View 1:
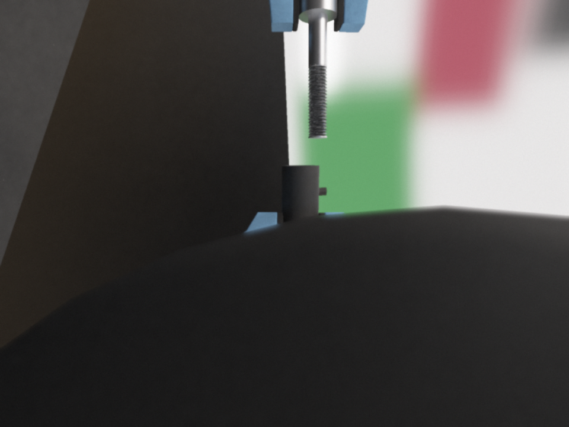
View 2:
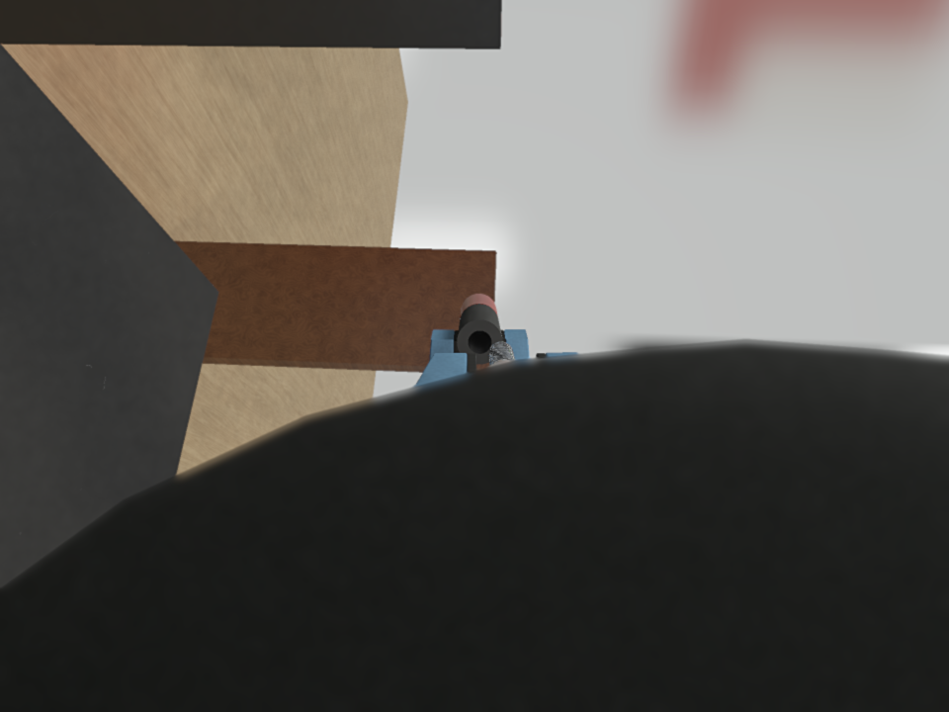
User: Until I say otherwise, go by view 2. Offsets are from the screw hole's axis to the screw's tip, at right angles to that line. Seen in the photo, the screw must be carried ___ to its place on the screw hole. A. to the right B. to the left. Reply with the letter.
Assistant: B

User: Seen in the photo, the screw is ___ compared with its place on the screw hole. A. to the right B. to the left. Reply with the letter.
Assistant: A

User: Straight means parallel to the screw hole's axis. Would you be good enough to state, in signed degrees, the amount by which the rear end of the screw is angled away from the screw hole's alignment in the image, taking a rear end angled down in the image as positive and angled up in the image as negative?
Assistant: -2°

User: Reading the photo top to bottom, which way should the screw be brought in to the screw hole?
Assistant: Toward the top
